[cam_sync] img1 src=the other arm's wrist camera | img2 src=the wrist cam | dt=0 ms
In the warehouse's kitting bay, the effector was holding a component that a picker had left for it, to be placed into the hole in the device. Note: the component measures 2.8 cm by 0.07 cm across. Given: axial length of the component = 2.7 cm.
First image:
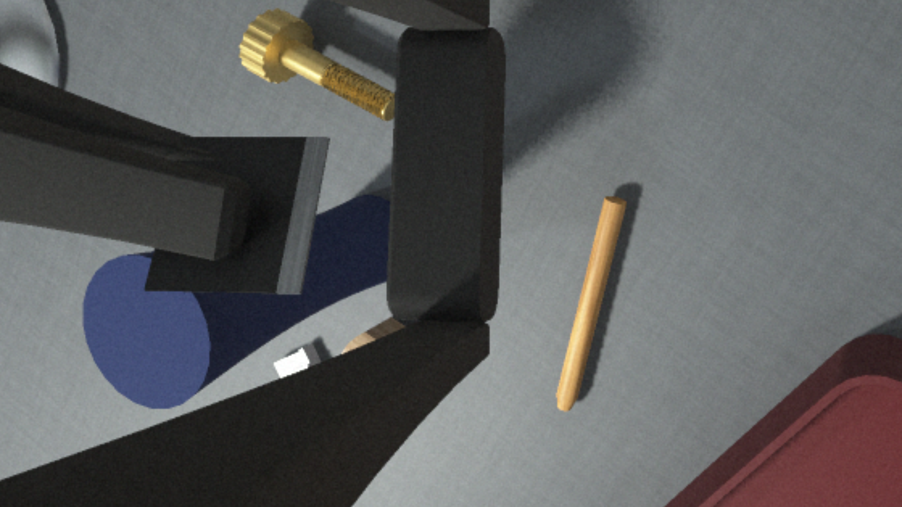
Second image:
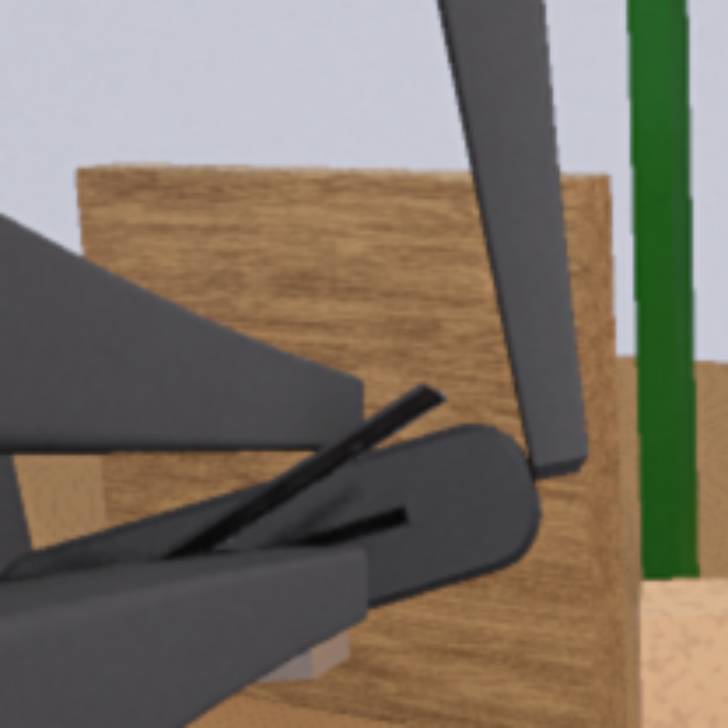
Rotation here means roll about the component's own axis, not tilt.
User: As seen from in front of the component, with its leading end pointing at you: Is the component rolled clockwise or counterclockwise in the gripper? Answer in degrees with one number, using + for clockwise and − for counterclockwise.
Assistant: 32
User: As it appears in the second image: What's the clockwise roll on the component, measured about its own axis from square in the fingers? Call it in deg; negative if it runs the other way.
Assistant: -32
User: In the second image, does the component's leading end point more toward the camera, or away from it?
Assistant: away
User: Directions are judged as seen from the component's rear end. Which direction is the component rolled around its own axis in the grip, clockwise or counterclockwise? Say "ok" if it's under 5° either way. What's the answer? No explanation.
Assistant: counterclockwise
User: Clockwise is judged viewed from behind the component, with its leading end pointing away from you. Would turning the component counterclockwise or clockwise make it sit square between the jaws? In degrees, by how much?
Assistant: clockwise, 32°
